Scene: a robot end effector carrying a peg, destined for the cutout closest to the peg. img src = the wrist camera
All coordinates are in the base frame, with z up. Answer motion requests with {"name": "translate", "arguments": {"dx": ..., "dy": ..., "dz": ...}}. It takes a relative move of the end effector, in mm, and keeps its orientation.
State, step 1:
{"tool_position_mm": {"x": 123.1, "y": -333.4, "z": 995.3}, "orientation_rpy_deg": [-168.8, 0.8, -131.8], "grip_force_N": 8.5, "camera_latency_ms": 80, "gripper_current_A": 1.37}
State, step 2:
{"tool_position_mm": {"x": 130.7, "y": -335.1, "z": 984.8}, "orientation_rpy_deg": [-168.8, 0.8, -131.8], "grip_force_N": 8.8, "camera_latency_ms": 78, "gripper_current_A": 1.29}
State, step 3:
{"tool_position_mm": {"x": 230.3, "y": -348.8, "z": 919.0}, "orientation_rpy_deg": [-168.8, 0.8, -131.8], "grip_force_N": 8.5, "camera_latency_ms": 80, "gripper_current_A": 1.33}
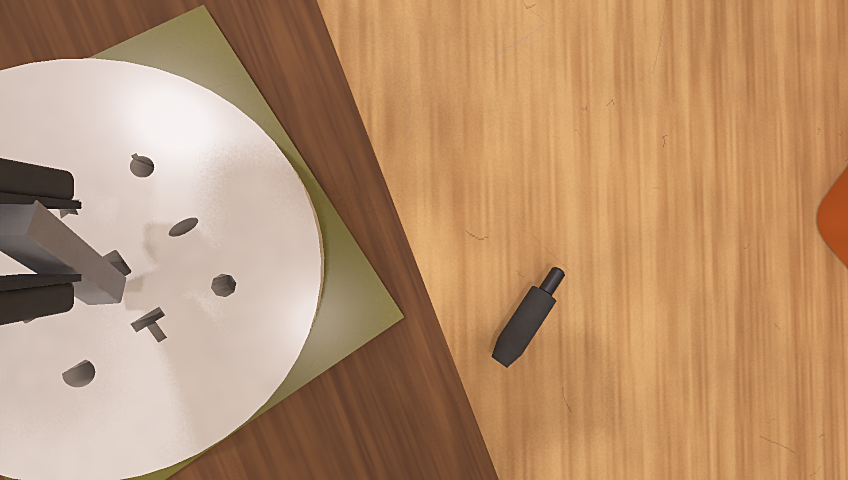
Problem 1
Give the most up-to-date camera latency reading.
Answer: 80 ms
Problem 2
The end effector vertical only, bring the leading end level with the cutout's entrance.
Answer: {"name": "translate", "arguments": {"dx": 0.0, "dy": 0.0, "dz": -7.8}}
